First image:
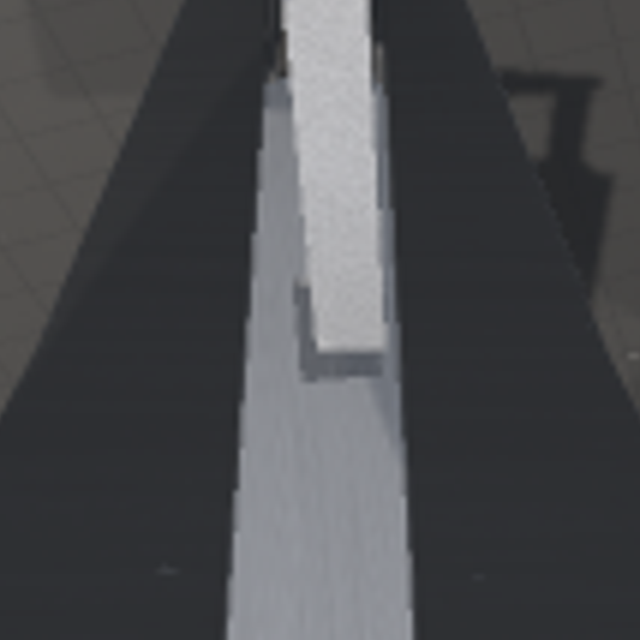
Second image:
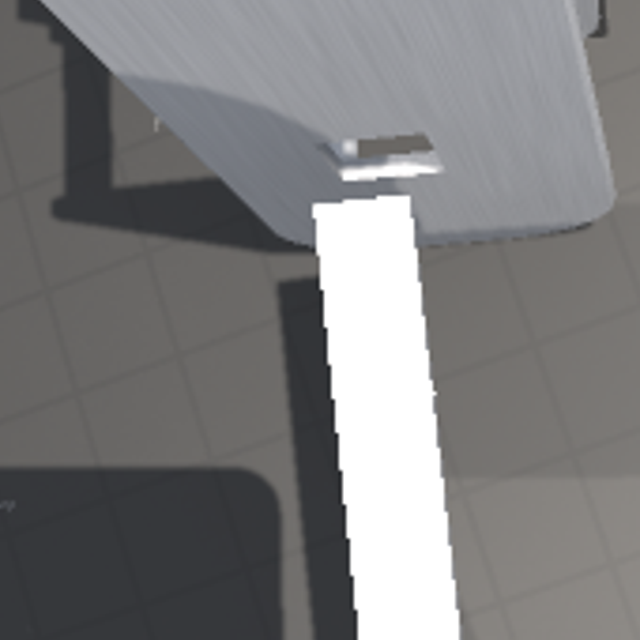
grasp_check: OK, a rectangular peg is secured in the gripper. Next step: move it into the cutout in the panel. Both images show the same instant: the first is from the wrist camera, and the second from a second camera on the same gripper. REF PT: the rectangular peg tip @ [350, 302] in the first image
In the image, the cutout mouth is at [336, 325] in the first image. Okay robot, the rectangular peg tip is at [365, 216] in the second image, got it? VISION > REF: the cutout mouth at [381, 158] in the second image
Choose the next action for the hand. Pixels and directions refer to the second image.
Swing the rectangular peg's tail end 3° left, pivoting on its tip. Twist it 6° counterclockwise, as seen from its tail end. Move the rectangular peg 2 mm right. Then slide it straight in.
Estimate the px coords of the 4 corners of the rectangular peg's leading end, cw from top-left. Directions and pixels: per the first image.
[317, 258], [383, 257], [385, 348], [316, 349]
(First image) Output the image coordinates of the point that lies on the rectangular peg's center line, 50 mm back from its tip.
[331, 31]
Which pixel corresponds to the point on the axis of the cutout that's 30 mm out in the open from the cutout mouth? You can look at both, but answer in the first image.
[338, 177]
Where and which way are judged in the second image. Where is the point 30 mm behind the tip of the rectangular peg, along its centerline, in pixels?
[404, 563]
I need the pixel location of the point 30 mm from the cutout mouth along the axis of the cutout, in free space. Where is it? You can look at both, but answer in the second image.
[401, 503]
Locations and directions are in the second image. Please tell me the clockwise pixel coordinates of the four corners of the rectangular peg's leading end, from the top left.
[314, 206], [408, 194], [414, 225], [325, 236]
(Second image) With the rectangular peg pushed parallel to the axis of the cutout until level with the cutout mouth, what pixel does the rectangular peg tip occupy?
[362, 159]
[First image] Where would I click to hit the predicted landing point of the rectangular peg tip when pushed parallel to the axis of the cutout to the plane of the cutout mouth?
[350, 325]
